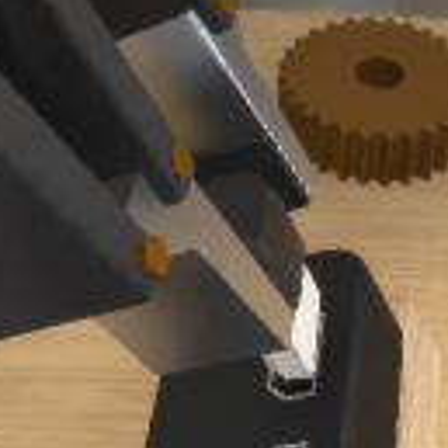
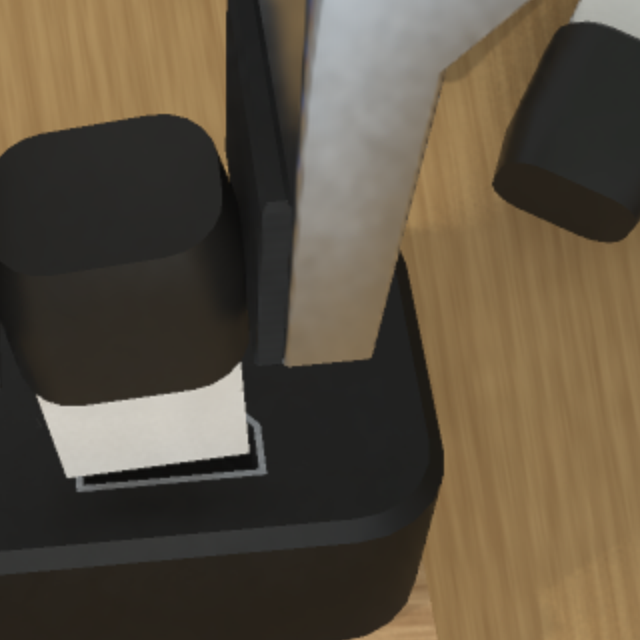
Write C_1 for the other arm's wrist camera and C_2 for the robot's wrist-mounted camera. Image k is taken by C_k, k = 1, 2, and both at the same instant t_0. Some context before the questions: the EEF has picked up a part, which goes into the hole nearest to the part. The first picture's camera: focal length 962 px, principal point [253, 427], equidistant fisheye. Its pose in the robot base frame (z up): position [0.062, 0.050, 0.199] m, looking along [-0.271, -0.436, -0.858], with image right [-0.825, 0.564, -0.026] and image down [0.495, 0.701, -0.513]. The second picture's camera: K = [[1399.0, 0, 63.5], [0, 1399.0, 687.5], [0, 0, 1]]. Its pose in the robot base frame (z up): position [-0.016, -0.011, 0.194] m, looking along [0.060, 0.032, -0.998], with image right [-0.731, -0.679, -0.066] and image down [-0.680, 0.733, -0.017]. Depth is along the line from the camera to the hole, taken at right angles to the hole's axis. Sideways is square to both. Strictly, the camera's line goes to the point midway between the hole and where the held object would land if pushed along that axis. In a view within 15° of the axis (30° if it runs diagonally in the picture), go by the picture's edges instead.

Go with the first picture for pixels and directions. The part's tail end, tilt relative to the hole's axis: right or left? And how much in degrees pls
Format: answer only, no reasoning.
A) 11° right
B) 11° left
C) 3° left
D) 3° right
D
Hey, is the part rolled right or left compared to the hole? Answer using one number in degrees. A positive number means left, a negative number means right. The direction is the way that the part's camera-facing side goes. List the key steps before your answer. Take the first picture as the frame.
Across its tip, its midline runs from [273, 339] to [317, 335]
Matched to the hole, that would run from [273, 339] to [317, 335]
So it's rolled about 0°
Answer: 0
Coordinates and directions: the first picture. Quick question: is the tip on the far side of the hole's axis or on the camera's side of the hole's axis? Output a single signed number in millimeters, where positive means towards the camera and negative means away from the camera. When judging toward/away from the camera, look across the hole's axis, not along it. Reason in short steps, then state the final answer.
The first picture: tip at [295, 337], hole at [295, 356]
The second picture: tip at [154, 428], hole at [167, 442]
Let g be the gap along the axis, d the offset away from the first picture's camera, and s the offset to the right in the first picture
s ≈ 1.9 mm
In the first picture it looks 2.7 mm out along the axis: 0.69 g + 0.72 d - 0.01 s = 2.7
In the second picture it looks -1.2 mm across the axis (right is positive): 0.81 d + 0.59 s = -1.2
Solving: g = 6.9 mm, d = -2.9 mm
Answer: 2.9
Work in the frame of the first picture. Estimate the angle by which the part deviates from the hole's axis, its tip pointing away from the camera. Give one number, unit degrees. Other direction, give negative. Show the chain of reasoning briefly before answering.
If it were straight, the part would be seen about 45° from end-on
It's seen about 37° from end-on
Its tail end leans 45 - 37 = 8° towards the camera, so its tip points away from the camera
Answer: 8
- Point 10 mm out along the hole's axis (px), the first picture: [272, 324]
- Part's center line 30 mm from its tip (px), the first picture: [236, 235]
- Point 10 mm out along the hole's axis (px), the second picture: [164, 380]
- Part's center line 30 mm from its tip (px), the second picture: [110, 235]
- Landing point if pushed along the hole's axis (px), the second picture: [156, 470]
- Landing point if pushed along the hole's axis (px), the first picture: [310, 359]
